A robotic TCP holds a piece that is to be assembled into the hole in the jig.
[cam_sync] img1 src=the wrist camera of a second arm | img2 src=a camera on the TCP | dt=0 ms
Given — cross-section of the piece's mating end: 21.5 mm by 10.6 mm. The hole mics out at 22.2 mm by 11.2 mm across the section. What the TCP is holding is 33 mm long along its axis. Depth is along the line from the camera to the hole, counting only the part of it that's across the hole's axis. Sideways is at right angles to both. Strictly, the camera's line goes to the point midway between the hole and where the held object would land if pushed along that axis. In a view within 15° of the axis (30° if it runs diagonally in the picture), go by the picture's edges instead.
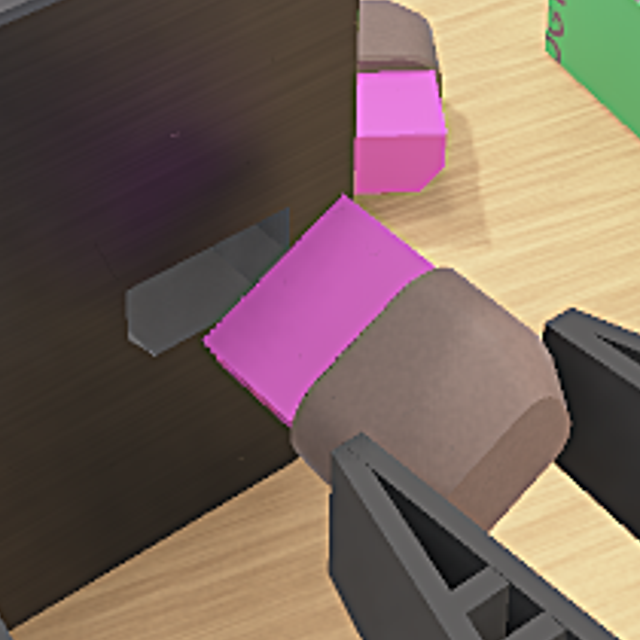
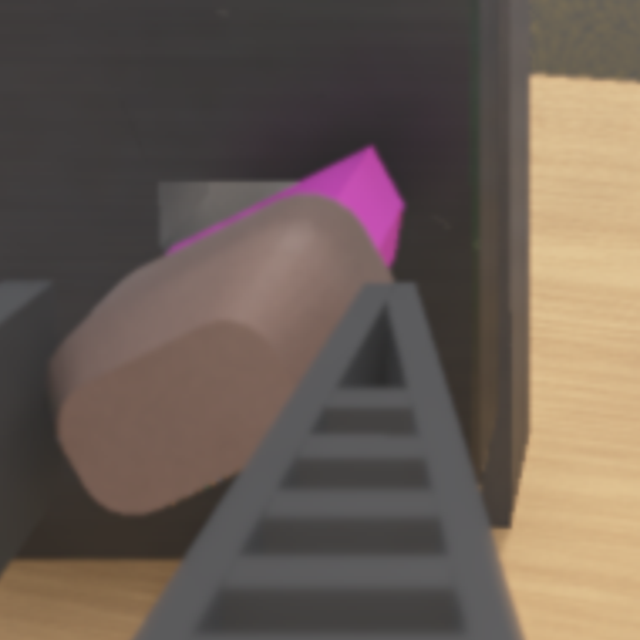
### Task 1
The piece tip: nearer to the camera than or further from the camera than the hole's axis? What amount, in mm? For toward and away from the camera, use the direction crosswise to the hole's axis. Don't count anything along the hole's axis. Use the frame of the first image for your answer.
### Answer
Further, 0.9 mm
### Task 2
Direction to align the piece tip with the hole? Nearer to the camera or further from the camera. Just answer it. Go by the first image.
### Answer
Nearer
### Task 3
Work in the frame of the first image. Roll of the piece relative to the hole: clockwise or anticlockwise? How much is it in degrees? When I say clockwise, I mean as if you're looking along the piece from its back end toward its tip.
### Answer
Anticlockwise, 28°
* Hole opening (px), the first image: (210, 286)
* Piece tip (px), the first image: (289, 289)
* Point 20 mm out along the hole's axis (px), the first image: (328, 391)
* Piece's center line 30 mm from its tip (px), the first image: (483, 454)
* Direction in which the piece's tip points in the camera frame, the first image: [-0.61, -0.41, 0.68]
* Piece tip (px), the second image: (299, 243)
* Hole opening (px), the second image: (269, 236)
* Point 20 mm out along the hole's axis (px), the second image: (204, 322)
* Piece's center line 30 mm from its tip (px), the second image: (193, 396)
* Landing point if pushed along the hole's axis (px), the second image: (318, 214)
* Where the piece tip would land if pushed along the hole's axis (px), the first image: (246, 252)
